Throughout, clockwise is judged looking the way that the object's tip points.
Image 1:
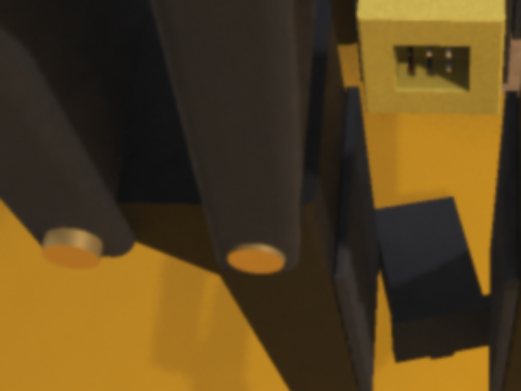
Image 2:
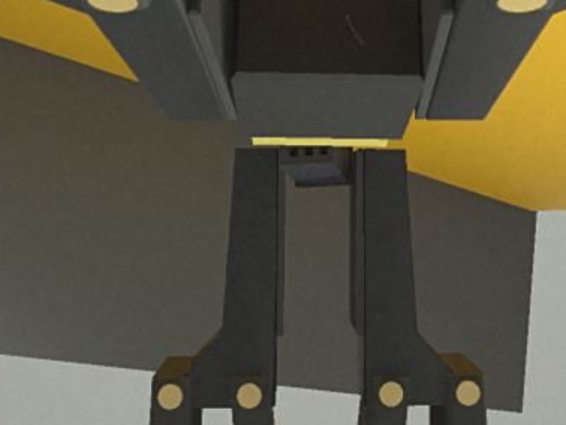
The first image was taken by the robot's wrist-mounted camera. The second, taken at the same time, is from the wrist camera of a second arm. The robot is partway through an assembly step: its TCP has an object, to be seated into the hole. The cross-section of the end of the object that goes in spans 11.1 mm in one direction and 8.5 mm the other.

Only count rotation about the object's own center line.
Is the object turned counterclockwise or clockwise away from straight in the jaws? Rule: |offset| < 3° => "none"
none
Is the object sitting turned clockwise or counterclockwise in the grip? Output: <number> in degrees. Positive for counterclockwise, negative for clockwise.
0
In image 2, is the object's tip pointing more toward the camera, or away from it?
toward
